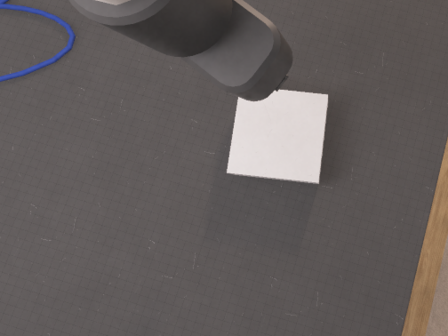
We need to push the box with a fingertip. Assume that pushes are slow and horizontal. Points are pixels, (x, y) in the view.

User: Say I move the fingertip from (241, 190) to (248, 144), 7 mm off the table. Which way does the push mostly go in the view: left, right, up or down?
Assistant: up

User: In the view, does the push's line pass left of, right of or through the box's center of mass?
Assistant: Left of it

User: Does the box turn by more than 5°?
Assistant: Yes
